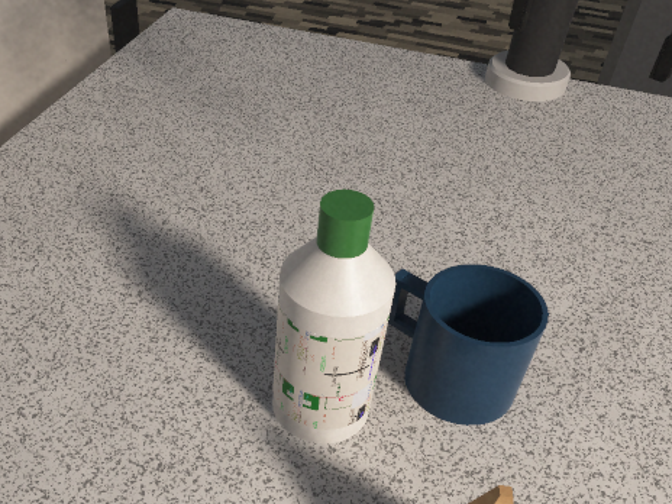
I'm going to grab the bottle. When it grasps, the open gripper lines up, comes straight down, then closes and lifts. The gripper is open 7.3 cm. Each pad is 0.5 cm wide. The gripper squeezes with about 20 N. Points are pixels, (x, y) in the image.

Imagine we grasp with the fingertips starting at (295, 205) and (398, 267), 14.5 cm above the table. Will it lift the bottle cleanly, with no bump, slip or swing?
Yes.
